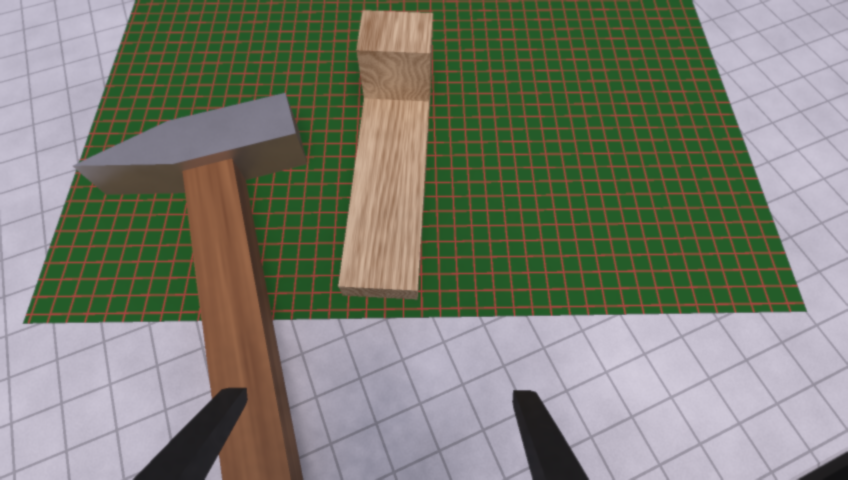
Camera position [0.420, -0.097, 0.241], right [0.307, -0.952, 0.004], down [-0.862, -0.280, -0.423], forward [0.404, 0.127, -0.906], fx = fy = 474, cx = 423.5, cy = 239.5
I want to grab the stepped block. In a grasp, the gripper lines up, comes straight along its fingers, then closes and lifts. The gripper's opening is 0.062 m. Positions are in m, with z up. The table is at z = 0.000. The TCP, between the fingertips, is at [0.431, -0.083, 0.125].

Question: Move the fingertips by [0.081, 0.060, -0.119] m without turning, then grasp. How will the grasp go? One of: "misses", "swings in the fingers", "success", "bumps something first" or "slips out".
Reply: bumps something first
